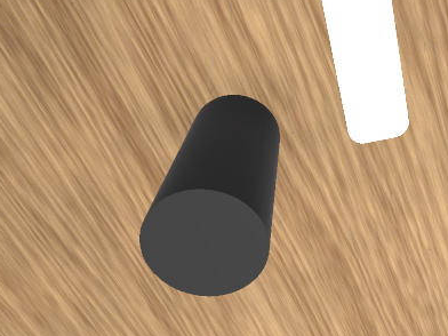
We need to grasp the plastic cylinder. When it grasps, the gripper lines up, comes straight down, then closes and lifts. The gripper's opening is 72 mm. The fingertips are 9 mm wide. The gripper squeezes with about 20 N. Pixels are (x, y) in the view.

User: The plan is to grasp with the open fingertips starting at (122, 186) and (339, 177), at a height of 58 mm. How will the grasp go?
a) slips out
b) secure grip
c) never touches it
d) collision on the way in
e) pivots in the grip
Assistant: b
